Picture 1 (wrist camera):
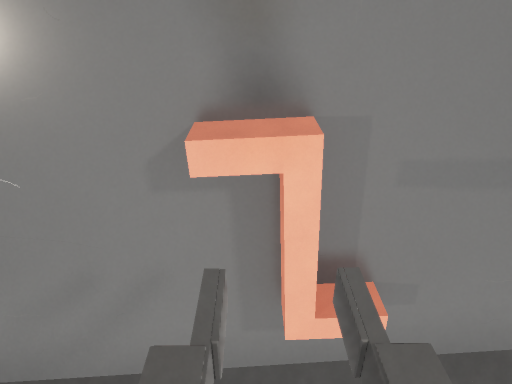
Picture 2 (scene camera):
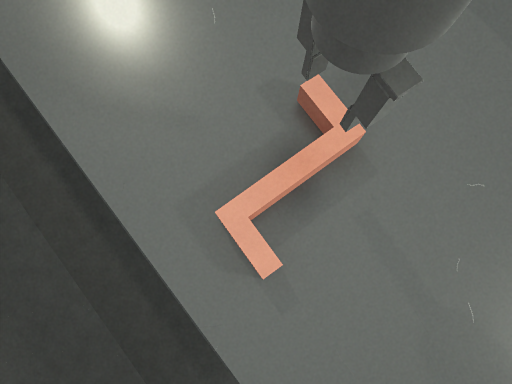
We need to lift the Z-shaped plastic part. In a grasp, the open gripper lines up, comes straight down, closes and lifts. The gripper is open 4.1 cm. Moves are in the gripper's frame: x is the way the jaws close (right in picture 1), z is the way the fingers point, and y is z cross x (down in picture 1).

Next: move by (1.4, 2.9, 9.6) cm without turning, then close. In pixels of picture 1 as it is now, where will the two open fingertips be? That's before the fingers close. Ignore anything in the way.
(259, 216) and (320, 215)

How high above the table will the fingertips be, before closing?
0.9 cm

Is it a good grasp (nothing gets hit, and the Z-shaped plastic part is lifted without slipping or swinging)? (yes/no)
yes
